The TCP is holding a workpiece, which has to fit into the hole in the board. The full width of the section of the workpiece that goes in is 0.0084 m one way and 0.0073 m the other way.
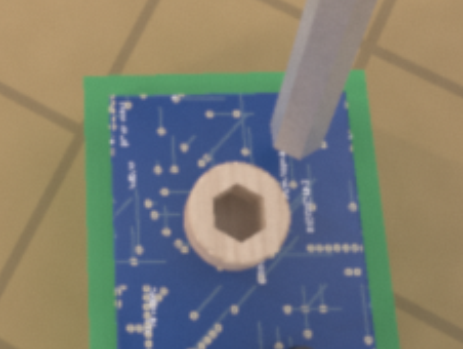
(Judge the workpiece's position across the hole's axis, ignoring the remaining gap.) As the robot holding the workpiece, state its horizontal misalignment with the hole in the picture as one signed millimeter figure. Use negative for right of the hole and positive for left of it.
-9.4 mm
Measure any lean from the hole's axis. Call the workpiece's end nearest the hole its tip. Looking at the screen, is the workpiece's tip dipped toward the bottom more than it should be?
Yes
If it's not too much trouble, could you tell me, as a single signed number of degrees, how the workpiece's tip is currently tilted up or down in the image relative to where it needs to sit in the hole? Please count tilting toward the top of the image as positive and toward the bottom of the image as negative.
-17.0°
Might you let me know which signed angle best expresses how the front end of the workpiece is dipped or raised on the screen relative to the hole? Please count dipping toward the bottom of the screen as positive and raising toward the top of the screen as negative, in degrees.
+17.0°
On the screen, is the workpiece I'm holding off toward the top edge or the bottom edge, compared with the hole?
top
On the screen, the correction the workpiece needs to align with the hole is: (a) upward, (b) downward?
(b) downward
